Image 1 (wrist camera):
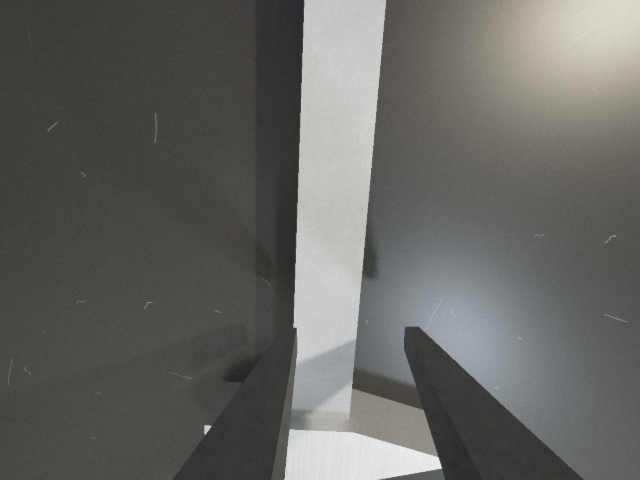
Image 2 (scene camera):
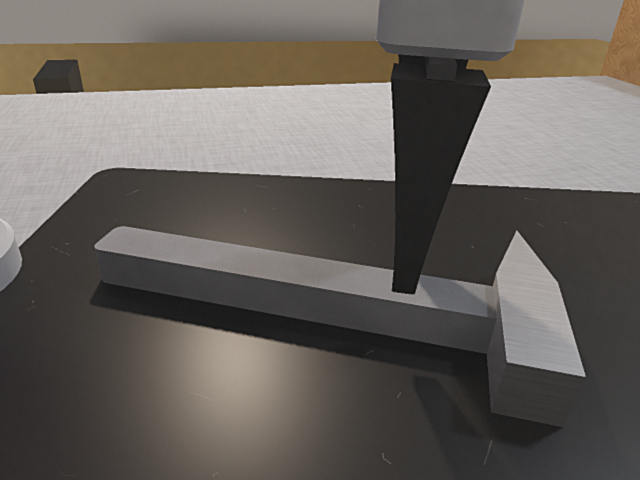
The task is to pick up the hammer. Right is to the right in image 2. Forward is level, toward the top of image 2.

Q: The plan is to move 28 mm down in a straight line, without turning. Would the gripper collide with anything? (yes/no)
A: yes
